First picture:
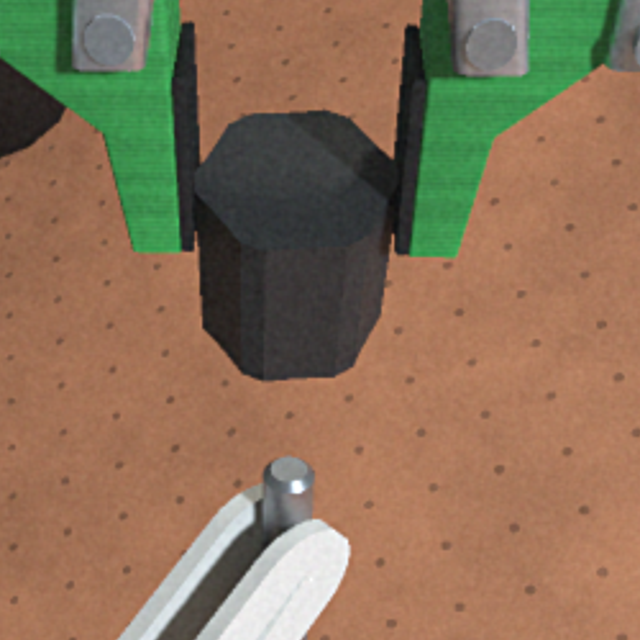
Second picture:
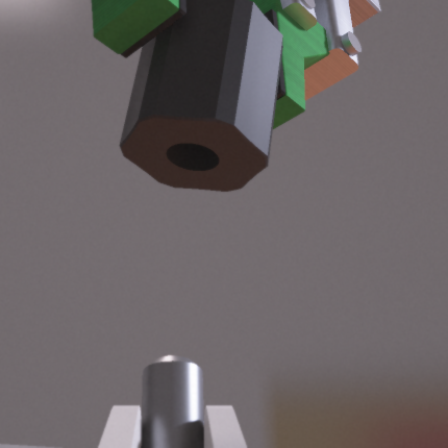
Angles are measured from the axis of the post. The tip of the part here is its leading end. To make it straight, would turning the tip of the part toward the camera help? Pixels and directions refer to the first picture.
Yes

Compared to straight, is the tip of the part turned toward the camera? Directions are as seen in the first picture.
No

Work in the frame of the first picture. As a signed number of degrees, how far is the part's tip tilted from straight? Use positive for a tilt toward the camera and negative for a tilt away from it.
-12°

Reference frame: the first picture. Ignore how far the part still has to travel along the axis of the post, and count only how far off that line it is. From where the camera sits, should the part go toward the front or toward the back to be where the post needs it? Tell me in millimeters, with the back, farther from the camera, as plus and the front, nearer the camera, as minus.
+4 mm

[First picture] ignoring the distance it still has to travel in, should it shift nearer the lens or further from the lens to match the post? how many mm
further from the lens, 4 mm
